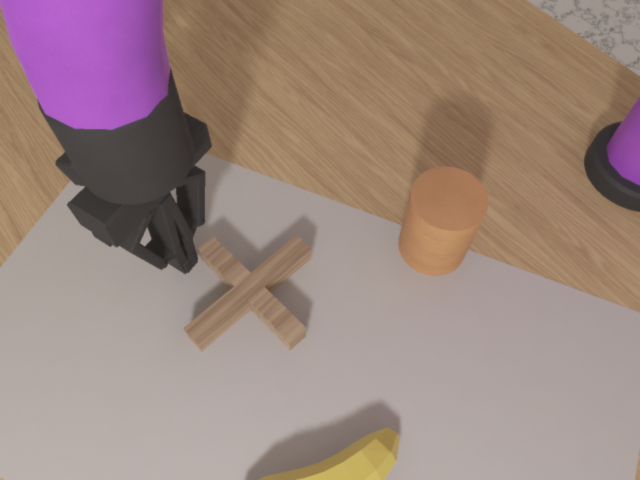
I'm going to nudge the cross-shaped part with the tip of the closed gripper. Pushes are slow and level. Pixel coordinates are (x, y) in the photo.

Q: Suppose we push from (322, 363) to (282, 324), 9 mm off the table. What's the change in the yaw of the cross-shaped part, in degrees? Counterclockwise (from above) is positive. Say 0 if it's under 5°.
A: 0
